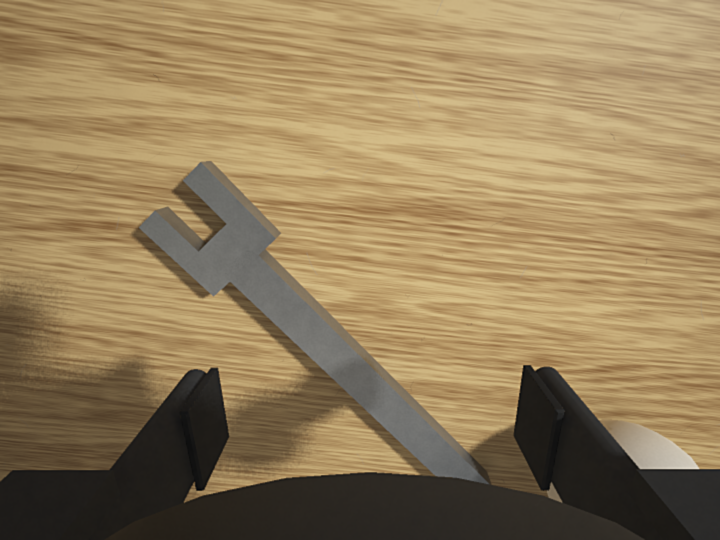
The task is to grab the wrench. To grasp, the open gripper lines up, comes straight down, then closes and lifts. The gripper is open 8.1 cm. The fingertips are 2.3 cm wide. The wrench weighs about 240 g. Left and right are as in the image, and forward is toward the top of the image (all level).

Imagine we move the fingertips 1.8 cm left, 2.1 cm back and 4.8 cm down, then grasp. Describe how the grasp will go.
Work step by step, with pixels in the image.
Open fingertips: [228, 367] and [421, 365]
Their height above the table: 0.6 cm
Way in: clear.
The fingers overlap it by 0.3 cm from their tips.
Width at the pads: 3.5 cm
Once gripped, the pads press on it head-on.
Weight: about 240 g
Center of mass: [334, 349], 0.9 cm horizontally from the middle of where it's gripped
The pads can hold that.
Answer: It's held firmly, and lifts cleanly.

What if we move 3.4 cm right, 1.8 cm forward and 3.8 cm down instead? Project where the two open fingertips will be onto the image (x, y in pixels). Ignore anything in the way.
[349, 293] and [577, 290]

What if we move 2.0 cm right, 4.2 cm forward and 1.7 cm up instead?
[270, 281] and [684, 276]
